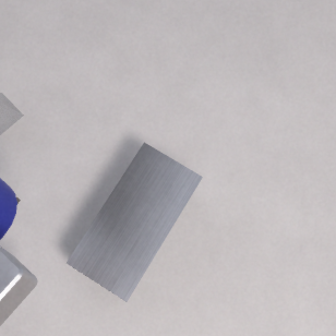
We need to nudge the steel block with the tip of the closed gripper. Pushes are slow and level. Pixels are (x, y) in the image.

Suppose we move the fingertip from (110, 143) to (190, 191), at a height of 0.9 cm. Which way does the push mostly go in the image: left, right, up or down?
right

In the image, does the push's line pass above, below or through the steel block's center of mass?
Above it

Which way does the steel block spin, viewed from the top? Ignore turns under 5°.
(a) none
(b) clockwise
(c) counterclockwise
b
